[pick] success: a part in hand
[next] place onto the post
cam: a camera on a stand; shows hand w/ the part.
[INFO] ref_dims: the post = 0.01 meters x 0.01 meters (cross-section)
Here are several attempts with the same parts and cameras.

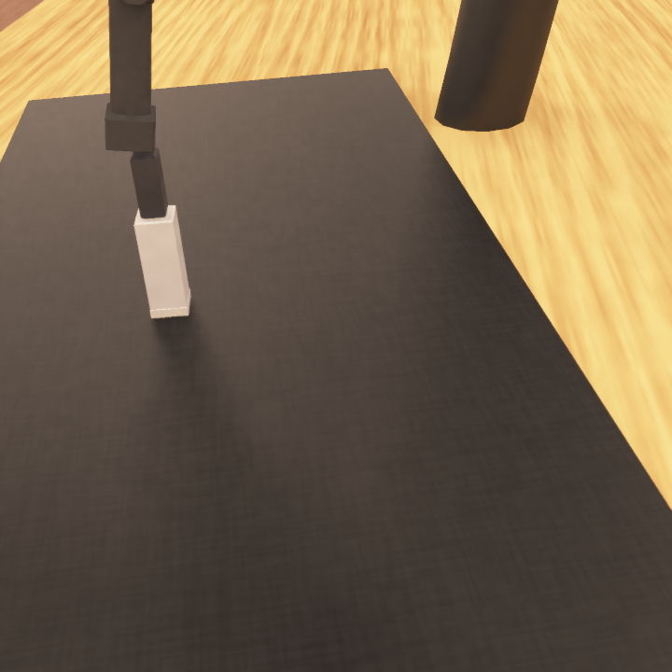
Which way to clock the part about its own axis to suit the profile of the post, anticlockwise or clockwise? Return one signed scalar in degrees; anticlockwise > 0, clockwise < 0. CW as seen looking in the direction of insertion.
-4

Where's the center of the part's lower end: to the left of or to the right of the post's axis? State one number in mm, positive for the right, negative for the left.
-4.1

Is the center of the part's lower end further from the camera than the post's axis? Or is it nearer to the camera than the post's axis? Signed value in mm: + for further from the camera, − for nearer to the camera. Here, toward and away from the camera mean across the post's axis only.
1.1

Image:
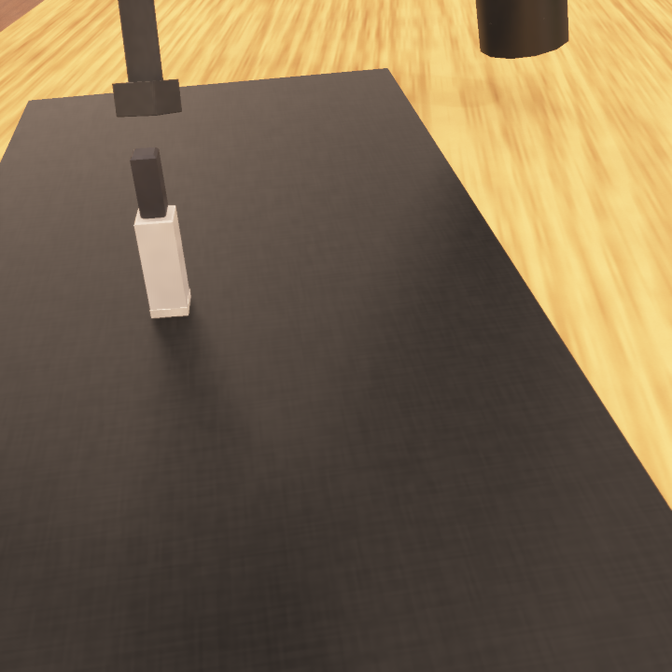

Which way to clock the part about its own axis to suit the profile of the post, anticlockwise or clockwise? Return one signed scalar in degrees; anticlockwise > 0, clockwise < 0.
27

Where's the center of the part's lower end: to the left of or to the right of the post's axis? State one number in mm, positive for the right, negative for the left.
4.4

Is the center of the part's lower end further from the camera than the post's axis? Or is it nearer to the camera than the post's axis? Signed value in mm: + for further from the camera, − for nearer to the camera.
-3.1

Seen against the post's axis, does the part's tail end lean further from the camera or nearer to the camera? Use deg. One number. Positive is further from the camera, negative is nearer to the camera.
16

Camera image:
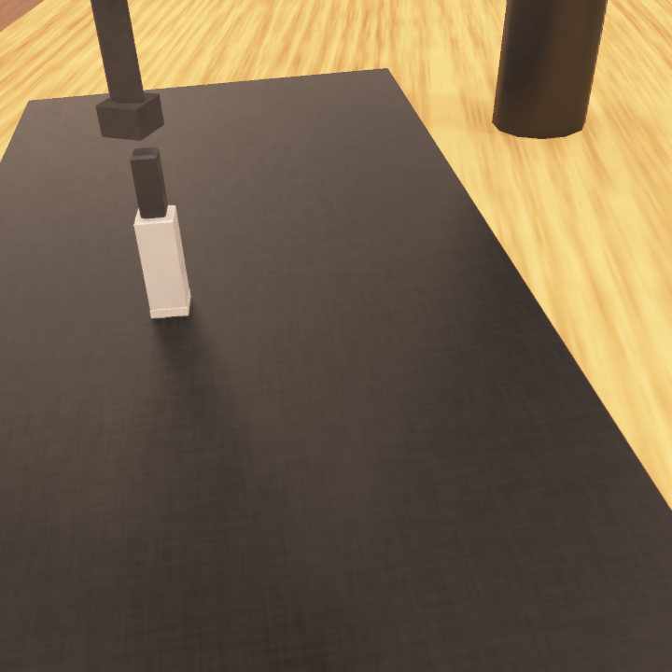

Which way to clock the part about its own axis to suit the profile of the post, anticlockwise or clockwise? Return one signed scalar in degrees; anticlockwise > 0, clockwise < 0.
25

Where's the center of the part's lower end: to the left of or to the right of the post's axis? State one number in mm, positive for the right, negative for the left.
-2.5

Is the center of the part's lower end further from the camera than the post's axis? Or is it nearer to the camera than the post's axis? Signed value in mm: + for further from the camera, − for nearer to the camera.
5.2

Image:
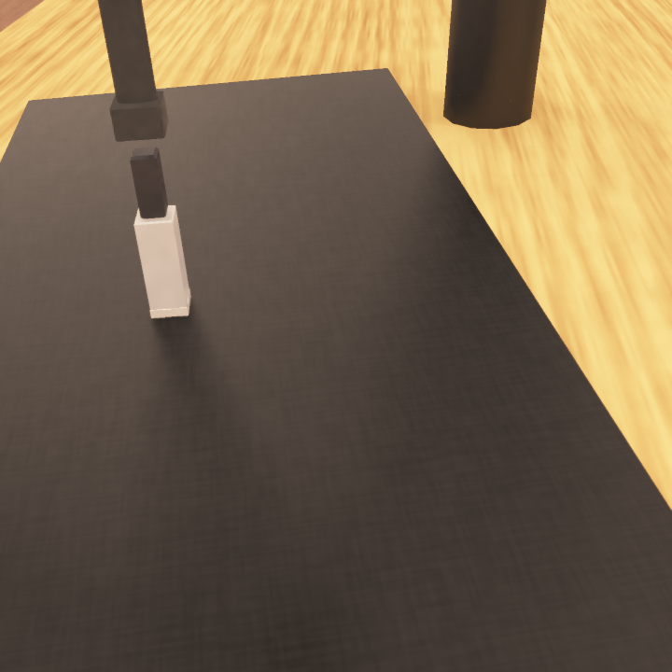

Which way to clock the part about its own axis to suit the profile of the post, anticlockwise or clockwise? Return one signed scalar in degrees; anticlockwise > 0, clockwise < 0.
0

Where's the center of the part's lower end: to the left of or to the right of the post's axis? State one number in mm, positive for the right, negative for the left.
0.8

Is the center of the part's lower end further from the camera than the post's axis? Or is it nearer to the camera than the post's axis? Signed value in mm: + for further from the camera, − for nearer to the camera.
-4.7

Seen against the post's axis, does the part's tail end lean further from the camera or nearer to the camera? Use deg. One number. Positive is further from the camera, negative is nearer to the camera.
0

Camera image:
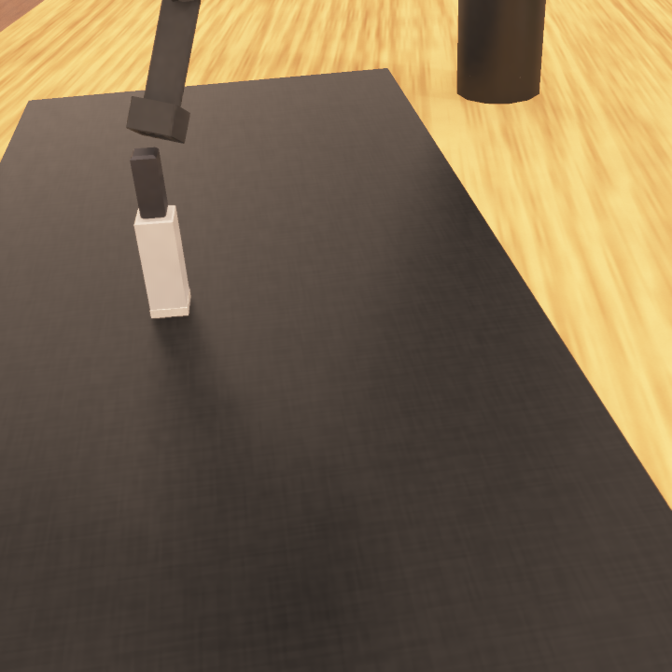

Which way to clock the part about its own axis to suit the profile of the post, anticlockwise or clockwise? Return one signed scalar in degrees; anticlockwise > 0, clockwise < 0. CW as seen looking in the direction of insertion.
15

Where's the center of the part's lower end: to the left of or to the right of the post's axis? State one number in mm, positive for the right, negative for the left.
5.3

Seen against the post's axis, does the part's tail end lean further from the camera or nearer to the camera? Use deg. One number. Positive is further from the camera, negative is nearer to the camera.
25

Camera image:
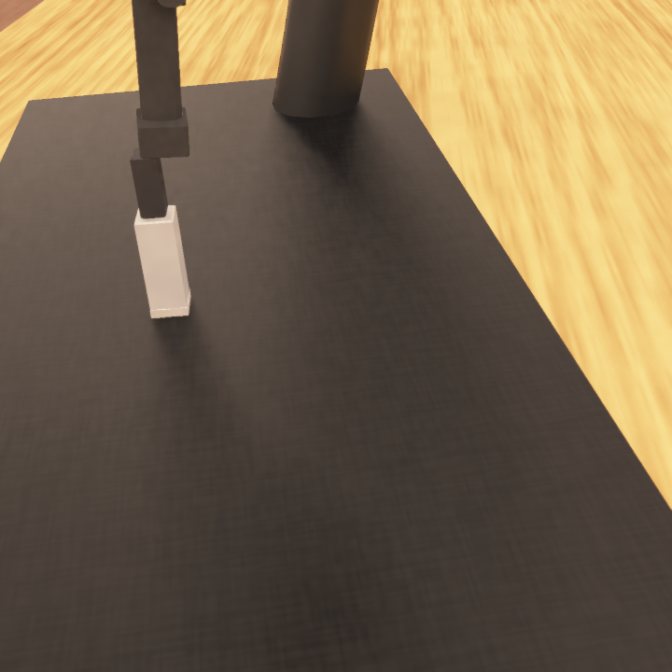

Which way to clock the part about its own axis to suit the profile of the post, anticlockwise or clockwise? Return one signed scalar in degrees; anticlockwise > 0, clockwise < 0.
-7

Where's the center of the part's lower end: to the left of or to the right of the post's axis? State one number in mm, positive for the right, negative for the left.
7.5

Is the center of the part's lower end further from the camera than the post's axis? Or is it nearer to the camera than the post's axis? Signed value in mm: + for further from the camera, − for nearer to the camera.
-9.0

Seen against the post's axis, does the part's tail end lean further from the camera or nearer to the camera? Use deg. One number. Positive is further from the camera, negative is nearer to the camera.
-4

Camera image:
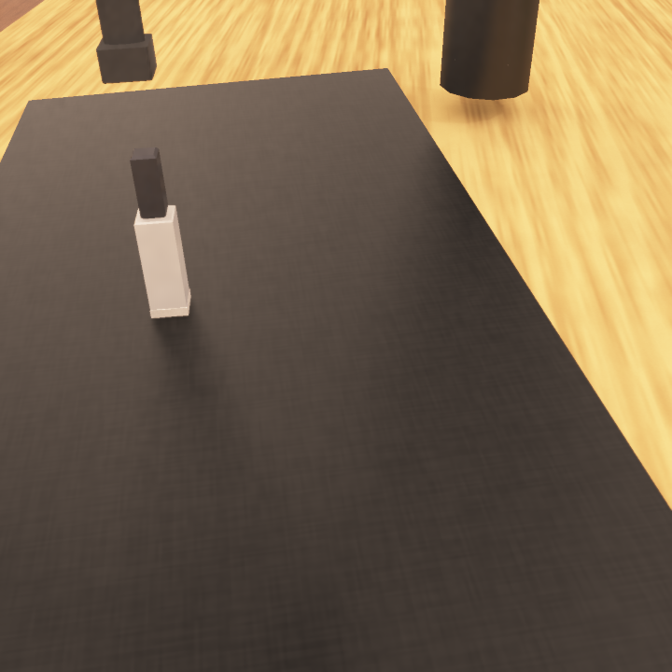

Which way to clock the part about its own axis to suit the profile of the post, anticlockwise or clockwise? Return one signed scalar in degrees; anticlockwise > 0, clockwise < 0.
0

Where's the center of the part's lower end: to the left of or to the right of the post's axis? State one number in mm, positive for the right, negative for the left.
0.0

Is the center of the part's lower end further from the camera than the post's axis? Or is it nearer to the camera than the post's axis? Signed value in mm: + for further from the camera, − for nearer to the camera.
0.0

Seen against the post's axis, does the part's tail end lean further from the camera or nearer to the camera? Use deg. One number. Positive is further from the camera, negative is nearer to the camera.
0

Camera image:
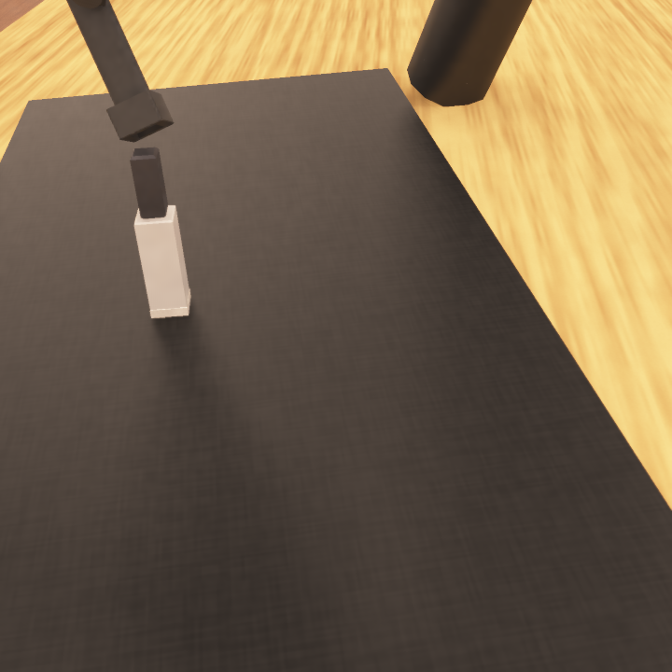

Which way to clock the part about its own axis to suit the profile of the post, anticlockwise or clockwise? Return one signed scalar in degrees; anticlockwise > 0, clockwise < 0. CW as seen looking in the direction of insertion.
3

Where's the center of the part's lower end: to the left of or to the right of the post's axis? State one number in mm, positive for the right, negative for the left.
2.7

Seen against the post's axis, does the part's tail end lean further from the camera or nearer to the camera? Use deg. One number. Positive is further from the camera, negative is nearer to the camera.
30
